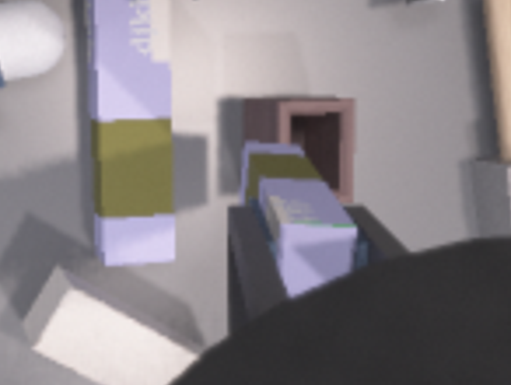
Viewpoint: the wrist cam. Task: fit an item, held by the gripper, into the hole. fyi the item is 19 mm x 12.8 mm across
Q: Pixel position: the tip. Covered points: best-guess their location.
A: (267, 181)
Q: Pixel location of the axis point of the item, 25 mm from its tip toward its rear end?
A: (279, 208)
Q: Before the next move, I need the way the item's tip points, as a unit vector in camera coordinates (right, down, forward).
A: [0.00, -0.29, 0.96]
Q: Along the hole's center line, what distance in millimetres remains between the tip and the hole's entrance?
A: 7.5 mm
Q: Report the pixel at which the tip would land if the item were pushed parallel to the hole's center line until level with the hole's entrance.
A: (256, 177)
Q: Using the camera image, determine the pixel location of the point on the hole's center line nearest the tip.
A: (329, 155)
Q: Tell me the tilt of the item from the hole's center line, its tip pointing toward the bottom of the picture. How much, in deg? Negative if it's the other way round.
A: -10
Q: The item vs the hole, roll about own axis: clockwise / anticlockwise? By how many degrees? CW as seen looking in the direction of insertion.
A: 4 degrees clockwise
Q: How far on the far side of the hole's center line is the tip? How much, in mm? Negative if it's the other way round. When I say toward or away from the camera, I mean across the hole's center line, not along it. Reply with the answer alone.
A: -14.0
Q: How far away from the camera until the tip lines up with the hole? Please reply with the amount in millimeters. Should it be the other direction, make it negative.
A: 14.0
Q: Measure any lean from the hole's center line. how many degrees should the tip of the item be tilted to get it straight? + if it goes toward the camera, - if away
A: +12°
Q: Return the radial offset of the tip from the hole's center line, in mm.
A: 17.1
